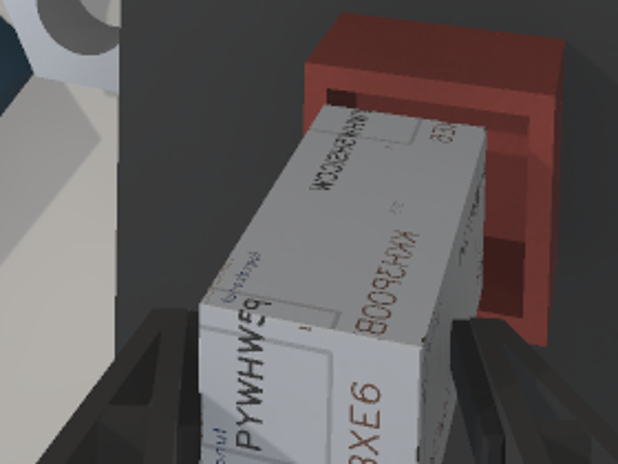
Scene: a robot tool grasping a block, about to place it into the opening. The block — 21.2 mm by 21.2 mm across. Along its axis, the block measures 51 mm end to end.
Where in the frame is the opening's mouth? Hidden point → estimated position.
(422, 201)
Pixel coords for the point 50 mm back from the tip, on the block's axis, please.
(306, 432)
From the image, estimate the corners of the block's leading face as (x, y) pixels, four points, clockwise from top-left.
(324, 103), (486, 127), (481, 289), (320, 260)
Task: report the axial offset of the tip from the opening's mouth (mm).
4.3 mm
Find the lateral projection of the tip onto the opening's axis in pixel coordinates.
(417, 216)
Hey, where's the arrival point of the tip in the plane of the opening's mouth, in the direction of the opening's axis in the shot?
(407, 180)
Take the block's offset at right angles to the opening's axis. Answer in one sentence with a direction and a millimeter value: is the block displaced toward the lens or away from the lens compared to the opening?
It is displaced 1.7 mm toward the lens.
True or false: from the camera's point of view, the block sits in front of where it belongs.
True
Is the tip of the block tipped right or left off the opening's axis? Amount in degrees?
0°
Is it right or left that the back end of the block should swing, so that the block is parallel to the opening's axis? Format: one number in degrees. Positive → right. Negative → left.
0
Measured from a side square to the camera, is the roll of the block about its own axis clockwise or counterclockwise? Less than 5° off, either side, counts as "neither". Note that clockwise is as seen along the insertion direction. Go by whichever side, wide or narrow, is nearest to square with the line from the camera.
counterclockwise
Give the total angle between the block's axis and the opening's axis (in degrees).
0°
